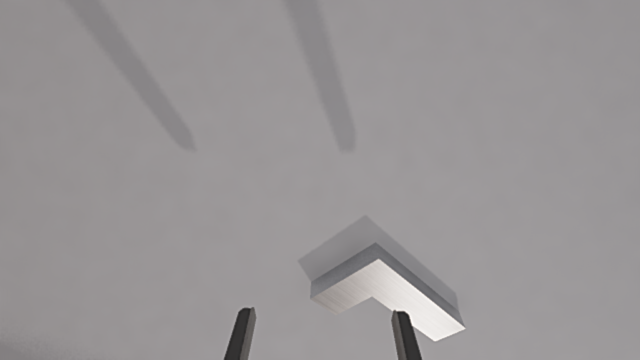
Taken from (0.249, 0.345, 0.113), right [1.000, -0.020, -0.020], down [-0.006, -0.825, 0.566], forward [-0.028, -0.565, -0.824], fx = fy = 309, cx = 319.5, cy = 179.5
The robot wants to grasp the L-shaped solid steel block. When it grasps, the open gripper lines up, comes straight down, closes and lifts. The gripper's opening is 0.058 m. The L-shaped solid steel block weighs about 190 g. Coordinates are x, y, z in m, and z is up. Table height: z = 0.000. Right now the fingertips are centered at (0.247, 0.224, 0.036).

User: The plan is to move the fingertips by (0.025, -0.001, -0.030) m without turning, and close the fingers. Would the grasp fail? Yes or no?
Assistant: Yes

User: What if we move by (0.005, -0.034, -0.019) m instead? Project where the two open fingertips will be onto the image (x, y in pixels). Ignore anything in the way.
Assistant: (281, 316) and (388, 318)
